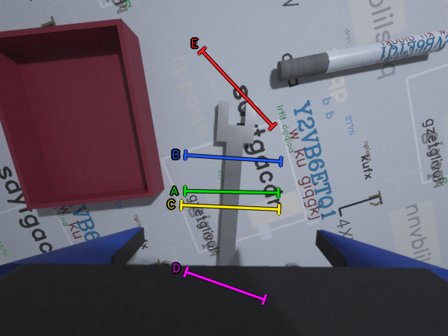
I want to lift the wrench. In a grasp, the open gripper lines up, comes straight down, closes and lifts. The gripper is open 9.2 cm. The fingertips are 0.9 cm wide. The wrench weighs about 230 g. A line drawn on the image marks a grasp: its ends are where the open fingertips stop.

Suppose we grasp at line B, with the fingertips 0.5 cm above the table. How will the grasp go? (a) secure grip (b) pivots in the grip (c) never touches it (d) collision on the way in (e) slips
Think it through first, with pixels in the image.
Open fingertips: [185, 155] and [280, 161]
Way in: clear.
The fingers overlap it by 0.5 cm from their tips.
Width at the pads: 1.4 cm
Once gripped, the pads press on it head-on.
Weight: about 230 g
Center of mass: [231, 191], 3.3 cm horizontally from the middle of where it's gripped
The pads can hold that.
Answer: a
